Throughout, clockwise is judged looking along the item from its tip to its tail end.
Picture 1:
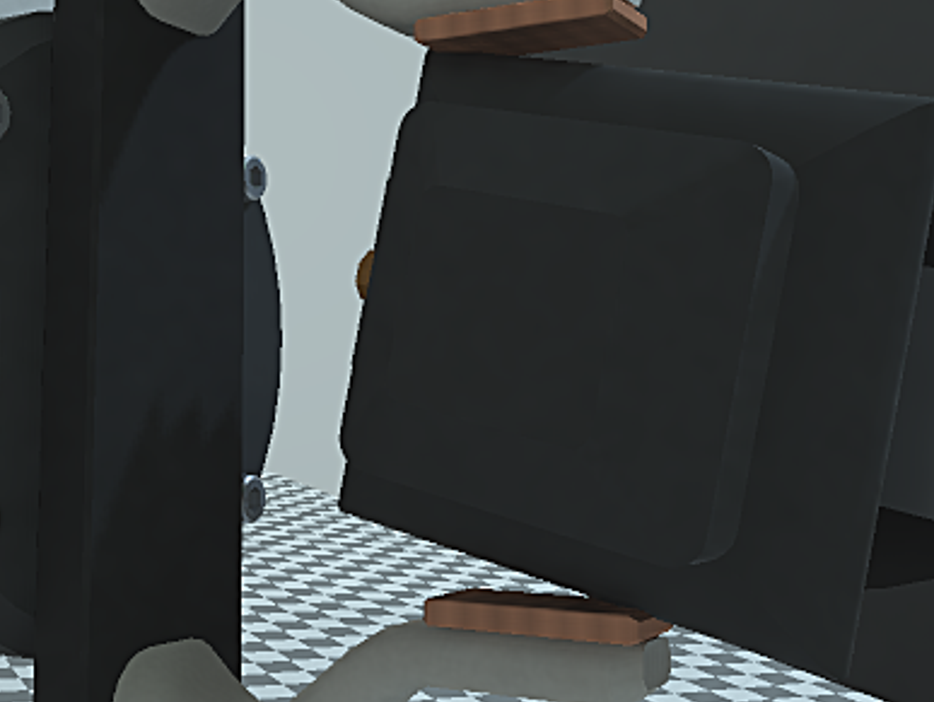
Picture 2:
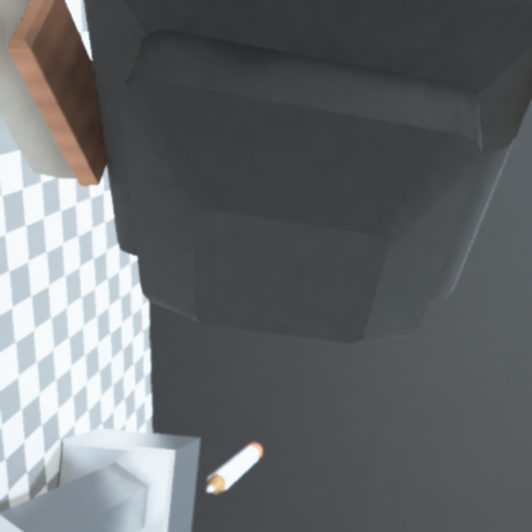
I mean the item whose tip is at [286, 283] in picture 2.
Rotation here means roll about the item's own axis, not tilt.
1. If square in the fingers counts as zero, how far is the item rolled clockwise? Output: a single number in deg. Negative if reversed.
13
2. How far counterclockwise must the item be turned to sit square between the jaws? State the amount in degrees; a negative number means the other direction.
13
